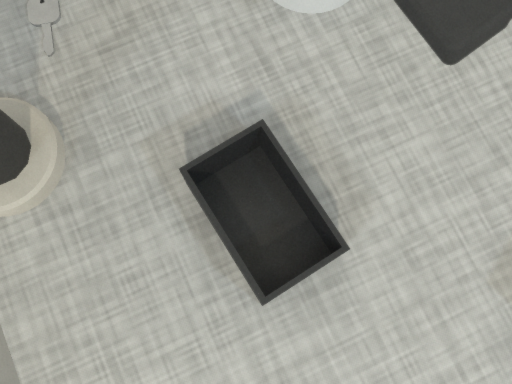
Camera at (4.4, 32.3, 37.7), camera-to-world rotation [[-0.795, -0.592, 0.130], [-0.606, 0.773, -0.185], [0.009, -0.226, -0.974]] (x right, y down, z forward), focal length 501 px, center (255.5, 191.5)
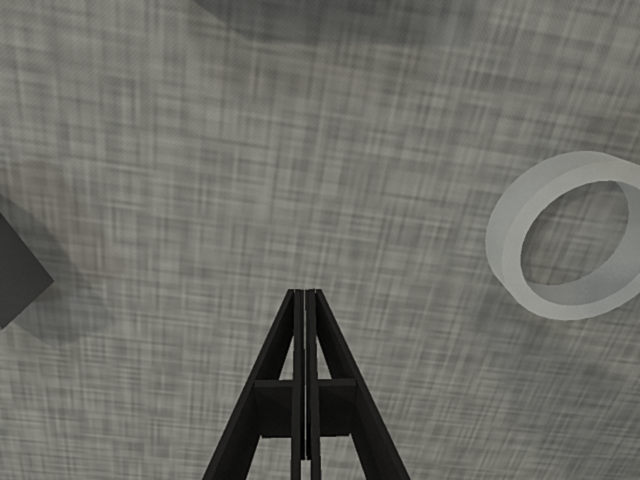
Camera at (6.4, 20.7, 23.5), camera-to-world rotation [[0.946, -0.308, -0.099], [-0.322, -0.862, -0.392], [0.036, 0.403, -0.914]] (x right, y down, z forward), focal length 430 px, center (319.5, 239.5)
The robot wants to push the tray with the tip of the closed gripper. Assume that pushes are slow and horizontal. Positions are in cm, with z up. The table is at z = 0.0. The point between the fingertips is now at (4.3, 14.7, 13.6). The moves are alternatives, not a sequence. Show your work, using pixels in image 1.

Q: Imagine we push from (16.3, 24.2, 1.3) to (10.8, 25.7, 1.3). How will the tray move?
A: Center of mass: (262, 215)
Path: (193, 125) to (236, 182)
The line of the push goes through the center of mass.
That leaves almost no lever to turn it.
Answer: It slides along with almost no turn.

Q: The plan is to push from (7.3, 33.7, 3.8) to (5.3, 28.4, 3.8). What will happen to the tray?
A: Center of mass: (262, 215)
Path: (204, 297) to (275, 251)
Looking along the push, its line passes 2.9 cm right of the center of mass.
Pushing on the right turns it counterclockwise.
Answer: It slides, and turns counterclockwise by about 25° (seen from above).

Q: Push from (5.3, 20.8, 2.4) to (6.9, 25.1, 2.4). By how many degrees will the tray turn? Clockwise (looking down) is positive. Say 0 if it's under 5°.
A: Center of mass: (262, 215)
Path: (337, 171) to (284, 204)
Looking along the push, its line passes 0.2 cm left of the center of mass.
That leaves almost no lever to turn it.
Answer: 0

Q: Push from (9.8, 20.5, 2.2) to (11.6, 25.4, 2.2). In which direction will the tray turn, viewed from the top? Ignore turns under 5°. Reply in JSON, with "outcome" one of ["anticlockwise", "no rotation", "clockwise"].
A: Center of mass: (262, 215)
Path: (291, 133) to (230, 170)
Looking along the push, its line passes 4.0 cm right of the center of mass.
Pushing on the right turns it counterclockwise.
Answer: {"outcome": "anticlockwise"}

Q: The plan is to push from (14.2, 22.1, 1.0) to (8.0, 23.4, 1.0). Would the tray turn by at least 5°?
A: Center of mass: (262, 215)
Path: (231, 121) to (285, 182)
Looking along the push, its line passes 3.1 cm left of the center of mass.
Pushing on the left turns it clockwise.
Answer: Yes.

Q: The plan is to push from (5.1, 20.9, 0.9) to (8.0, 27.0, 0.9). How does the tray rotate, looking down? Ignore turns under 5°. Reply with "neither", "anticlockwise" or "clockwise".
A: Center of mass: (262, 215)
Path: (335, 179) to (256, 220)
The line of the push goes through the center of mass.
That leaves almost no lever to turn it.
Answer: neither

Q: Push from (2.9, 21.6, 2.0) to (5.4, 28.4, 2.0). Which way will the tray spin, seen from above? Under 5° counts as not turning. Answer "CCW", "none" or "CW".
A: Center of mass: (262, 215)
Path: (357, 200) to (273, 253)
Looking along the push, its line passes 2.8 cm left of the center of mass.
Pushing on the left turns it clockwise.
Answer: CW
